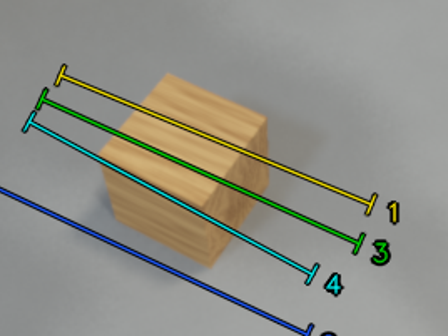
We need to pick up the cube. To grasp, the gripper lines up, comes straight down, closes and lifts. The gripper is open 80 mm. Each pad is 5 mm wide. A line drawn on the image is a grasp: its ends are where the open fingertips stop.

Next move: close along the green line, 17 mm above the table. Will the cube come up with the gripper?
Yes.
